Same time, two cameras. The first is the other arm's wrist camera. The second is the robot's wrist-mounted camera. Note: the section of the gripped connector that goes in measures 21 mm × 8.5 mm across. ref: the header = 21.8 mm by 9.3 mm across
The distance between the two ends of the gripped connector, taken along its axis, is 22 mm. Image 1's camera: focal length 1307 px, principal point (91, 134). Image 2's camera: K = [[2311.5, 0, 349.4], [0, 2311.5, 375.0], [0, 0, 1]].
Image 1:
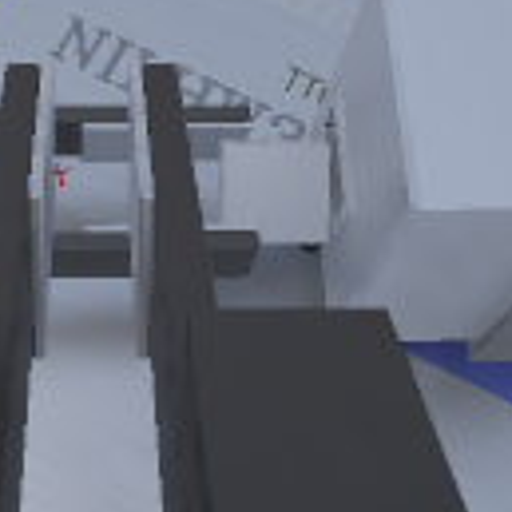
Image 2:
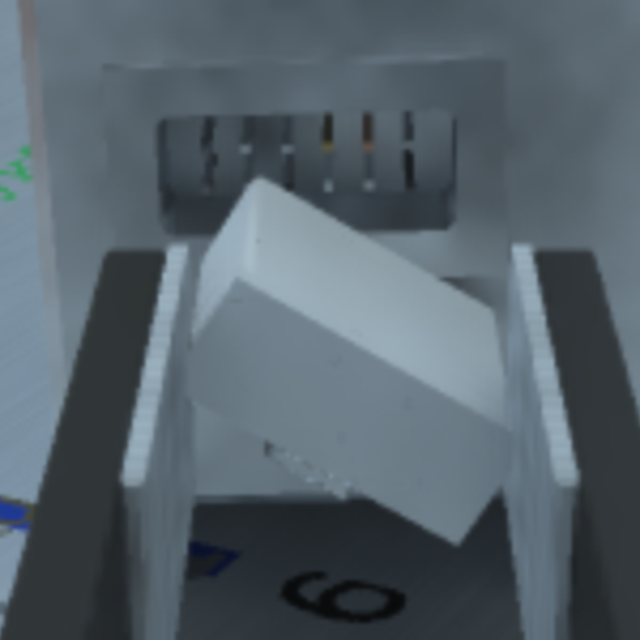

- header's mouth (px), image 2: (307, 174)
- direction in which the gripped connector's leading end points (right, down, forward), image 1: [1.00, -0.01, 0.02]
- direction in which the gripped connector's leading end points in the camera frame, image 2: [0.00, -0.41, 0.91]
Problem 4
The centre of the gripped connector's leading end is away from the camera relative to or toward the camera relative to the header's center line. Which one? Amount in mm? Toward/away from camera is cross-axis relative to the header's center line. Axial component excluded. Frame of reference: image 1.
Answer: away, 7.1 mm
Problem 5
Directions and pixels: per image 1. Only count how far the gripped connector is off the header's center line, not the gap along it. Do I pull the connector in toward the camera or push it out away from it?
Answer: Pull it in toward the camera, 7.1 mm.
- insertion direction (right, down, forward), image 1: [1.00, -0.01, 0.03]
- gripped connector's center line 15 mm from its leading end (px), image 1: (255, 191)
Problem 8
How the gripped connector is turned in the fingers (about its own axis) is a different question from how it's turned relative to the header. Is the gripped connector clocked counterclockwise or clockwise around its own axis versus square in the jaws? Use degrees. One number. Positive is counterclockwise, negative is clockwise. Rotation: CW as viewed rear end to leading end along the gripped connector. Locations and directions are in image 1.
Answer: -32
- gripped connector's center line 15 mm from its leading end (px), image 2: (349, 370)
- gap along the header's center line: 0.2 mm
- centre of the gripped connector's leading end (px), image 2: (349, 288)
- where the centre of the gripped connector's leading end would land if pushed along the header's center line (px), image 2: (349, 287)
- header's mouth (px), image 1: (333, 161)
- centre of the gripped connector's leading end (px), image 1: (326, 190)
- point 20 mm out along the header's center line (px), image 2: (302, 273)
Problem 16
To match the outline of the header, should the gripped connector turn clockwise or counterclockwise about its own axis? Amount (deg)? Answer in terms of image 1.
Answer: counterclockwise, 33°
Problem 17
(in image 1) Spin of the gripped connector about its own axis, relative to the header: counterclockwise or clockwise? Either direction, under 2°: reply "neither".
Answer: clockwise
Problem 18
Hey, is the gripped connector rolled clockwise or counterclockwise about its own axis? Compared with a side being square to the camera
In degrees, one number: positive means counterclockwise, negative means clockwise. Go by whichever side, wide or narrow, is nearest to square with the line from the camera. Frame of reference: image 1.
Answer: -10
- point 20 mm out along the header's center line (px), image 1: (237, 162)
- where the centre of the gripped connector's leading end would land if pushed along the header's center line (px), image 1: (326, 190)
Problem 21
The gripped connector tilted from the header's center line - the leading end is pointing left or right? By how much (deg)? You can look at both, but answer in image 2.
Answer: 0°
